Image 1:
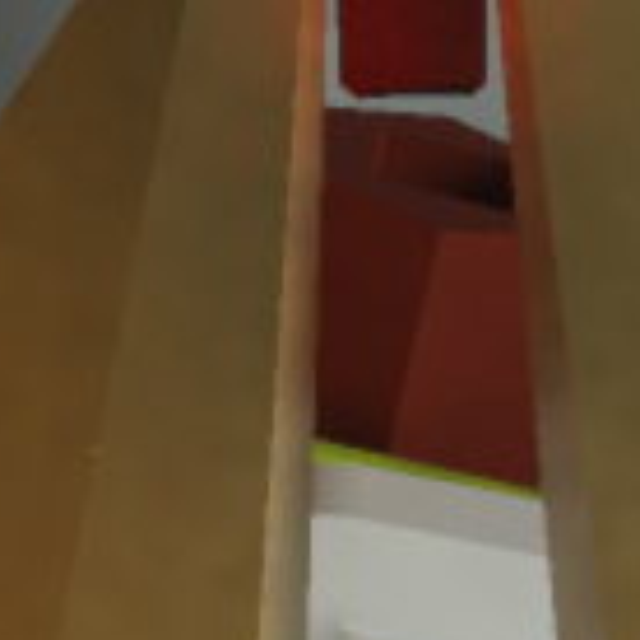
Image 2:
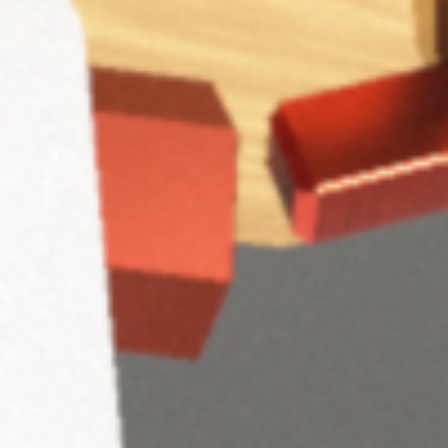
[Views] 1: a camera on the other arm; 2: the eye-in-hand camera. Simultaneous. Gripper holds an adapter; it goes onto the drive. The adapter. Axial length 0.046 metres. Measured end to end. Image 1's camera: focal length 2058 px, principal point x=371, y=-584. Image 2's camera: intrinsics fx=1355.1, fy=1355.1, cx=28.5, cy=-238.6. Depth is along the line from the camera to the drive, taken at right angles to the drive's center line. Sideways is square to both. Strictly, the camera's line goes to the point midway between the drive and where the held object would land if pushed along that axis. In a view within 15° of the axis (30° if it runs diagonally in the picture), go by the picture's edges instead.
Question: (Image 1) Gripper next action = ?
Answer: Swing the adapter's back end 15° to the right and 13° further from the camera, pivoting on its leading end. Turn it 5° clockwise, as seen from its back end. Move the adapter 1.9 mm to the left. Then push it straight on.
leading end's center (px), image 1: x=445, y=168
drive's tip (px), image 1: x=413, y=68
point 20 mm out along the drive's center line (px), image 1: x=422, y=338
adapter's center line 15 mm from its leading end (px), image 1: x=392, y=390
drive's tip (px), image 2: x=280, y=176
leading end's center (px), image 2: x=208, y=215
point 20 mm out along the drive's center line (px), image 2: x=61, y=231
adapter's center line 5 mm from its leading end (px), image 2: x=151, y=208
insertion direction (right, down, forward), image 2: [0.97, -0.20, 0.12]
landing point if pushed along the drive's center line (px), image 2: x=288, y=195
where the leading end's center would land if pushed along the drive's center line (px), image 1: x=442, y=68
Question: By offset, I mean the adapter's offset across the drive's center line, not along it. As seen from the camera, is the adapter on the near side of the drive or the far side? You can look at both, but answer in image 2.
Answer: near
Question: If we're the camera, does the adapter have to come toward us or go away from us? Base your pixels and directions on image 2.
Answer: away from us
